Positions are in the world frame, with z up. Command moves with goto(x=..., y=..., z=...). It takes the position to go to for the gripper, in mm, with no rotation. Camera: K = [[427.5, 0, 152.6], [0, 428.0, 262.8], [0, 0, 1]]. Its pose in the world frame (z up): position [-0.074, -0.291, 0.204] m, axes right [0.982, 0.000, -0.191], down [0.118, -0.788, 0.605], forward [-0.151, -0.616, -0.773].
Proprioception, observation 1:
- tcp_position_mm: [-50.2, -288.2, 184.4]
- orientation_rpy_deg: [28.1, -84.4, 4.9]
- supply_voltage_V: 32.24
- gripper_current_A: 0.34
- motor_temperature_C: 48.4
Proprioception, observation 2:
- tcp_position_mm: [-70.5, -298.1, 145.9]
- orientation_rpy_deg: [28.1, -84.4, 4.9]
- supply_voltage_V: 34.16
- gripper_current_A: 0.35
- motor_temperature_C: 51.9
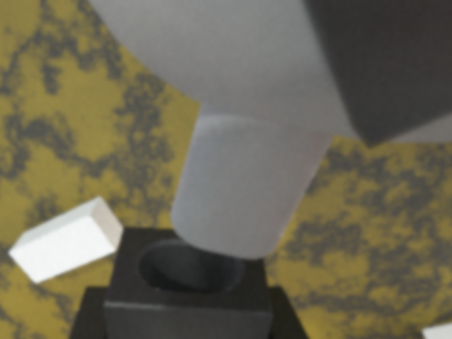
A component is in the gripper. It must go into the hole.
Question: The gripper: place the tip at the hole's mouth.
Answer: goto(x=-75.9, y=-307.6, z=143.8)

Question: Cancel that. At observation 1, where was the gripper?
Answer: [-50.2, -288.2, 184.4]

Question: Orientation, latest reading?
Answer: [28.1, -84.4, 4.9]
